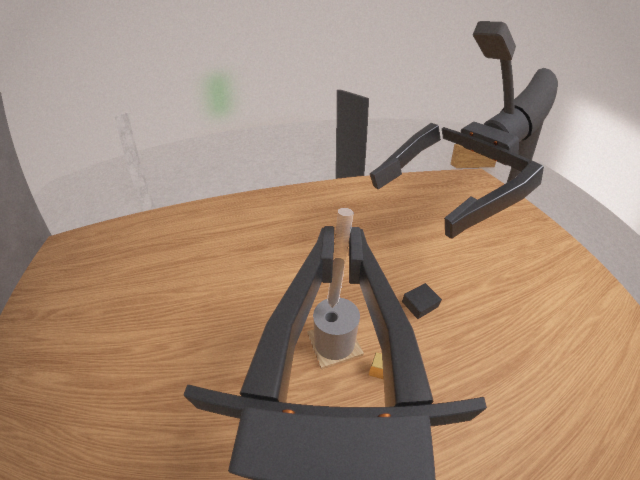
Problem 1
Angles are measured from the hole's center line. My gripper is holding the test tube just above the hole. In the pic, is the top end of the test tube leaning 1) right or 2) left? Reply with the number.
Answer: 1
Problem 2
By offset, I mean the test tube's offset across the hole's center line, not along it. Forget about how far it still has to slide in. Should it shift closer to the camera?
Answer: Yes
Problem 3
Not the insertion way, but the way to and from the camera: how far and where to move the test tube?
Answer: 2.8 mm closer to the camera
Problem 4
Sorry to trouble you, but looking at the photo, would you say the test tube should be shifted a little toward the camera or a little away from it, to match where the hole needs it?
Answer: toward
